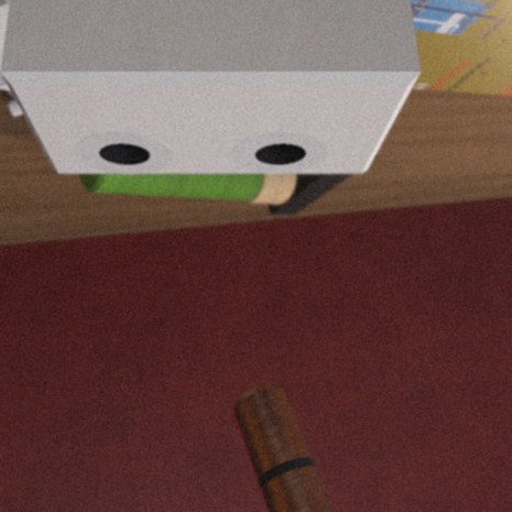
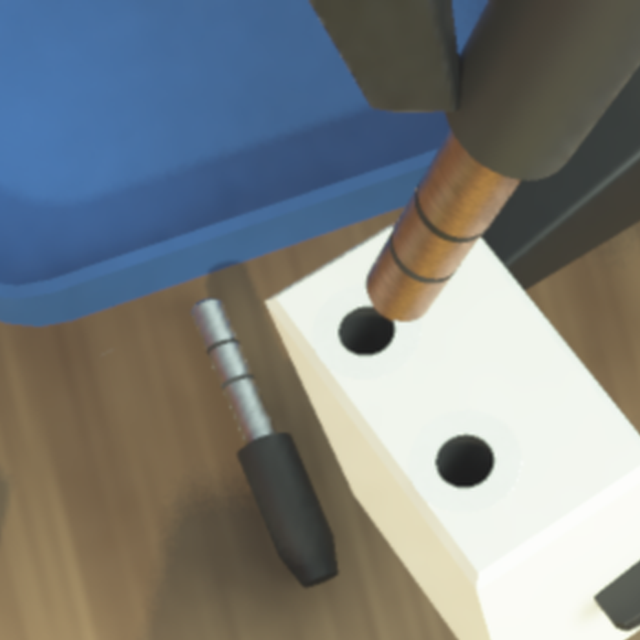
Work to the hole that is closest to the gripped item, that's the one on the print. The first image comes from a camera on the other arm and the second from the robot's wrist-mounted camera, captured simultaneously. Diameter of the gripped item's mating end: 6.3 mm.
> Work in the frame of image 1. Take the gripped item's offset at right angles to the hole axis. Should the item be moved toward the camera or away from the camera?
toward the camera
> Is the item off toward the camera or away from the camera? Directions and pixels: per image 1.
away from the camera
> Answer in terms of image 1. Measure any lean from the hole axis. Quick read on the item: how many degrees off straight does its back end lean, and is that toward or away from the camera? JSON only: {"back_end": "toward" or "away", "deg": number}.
{"back_end": "toward", "deg": 16}
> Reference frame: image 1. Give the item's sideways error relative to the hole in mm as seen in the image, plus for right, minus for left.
-4.0 mm
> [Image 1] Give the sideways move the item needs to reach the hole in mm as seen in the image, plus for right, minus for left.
+4.0 mm
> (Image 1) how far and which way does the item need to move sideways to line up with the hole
4.0 mm right
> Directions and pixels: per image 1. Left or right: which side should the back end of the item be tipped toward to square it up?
Left
